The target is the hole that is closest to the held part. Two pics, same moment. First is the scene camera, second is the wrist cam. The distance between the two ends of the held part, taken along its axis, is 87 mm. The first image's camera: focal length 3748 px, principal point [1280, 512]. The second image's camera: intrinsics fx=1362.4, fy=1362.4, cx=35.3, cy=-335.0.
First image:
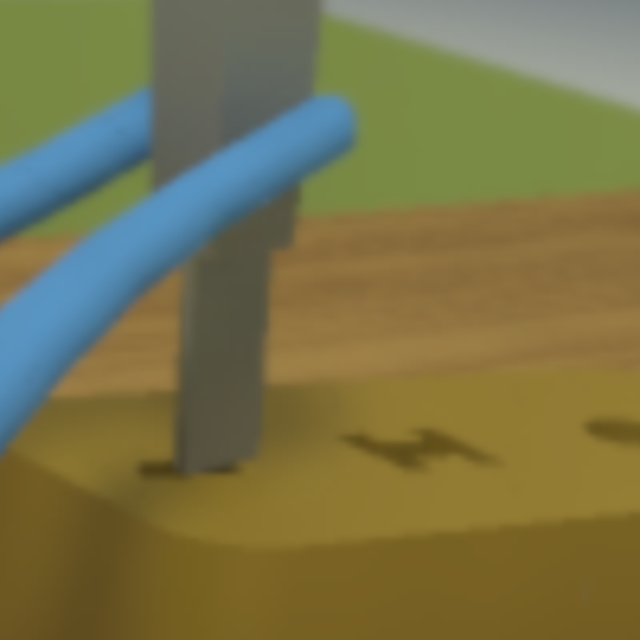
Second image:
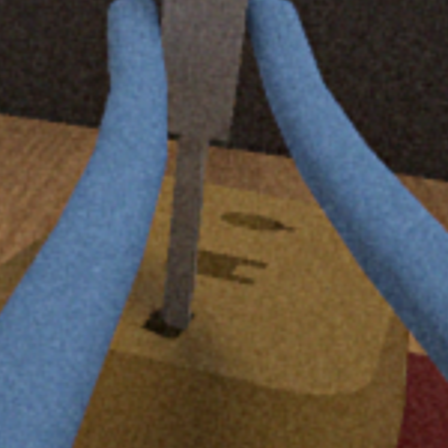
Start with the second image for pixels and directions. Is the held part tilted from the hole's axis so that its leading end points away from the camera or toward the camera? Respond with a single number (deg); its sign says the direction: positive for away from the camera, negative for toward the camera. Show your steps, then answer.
If it were straight, the held part would be seen about 73° from end-on
It's seen about 69° from end-on
Its back end leans 73 - 69 = 4° toward the camera, so its leading end points away from the camera
Answer: +4
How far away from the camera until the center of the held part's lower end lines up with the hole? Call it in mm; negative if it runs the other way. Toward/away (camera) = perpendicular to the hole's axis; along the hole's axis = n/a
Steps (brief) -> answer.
The second image: leading end at [177, 312], hole at [167, 321]
The first image: leading end at [210, 462], hole at [184, 467]
Let g be the gap along the axis, d the offset away from the second image's camera, and s the offset to the right in the second image
s ≈ 0.9 mm
In the second image it looks 1.0 mm out along the axis: 0.96 g + 0.29 d = 1.0
In the first image it looks 2.0 mm across the axis (right is positive): 0.68 d + 0.73 s = 2.0
Solving: g = 0.4 mm, d = 2.0 mm
Answer: -2.0
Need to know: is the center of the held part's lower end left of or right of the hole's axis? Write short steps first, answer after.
Leading end at [177, 312], hole at [167, 321]
Gap along the axis ≈ 0.4 mm
Pushed straight in, it lands at [176, 316]
Its miss has a component of 9.1 px right
Scale that way ≈ 10.46 px/mm
Offset = 9.1 / 10.46 = 0.9 mm
Answer: right
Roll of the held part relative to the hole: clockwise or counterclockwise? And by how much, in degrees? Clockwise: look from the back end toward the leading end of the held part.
counterclockwise, 9°
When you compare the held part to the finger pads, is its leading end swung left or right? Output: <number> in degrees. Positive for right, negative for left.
-6
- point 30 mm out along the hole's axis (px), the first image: [227, 94]
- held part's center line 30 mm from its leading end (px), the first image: [231, 93]
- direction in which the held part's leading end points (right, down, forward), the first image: [-0.14, 0.94, 0.32]
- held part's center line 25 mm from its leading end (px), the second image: [201, 53]
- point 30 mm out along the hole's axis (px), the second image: [197, 3]
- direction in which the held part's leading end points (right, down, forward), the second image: [-0.10, 0.99, -0.06]
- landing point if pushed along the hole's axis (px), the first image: [210, 467]
